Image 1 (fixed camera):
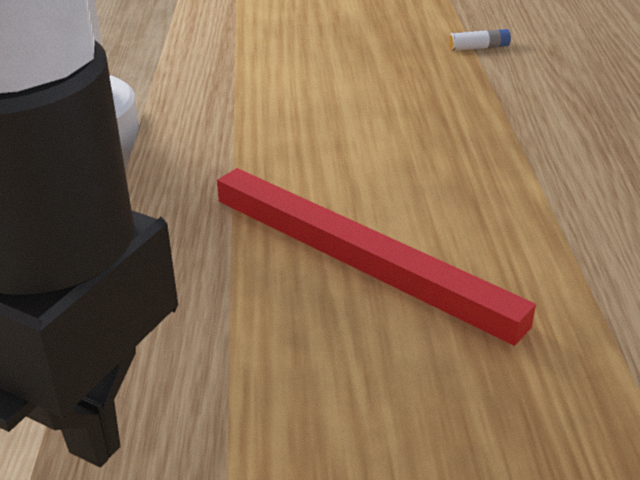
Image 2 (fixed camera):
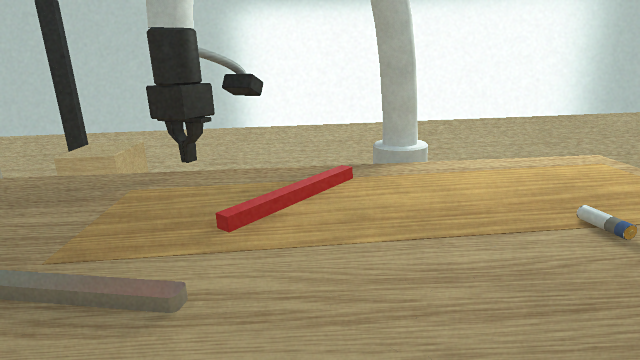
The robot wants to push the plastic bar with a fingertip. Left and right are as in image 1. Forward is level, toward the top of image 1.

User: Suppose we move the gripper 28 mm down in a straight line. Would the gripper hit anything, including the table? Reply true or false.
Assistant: true
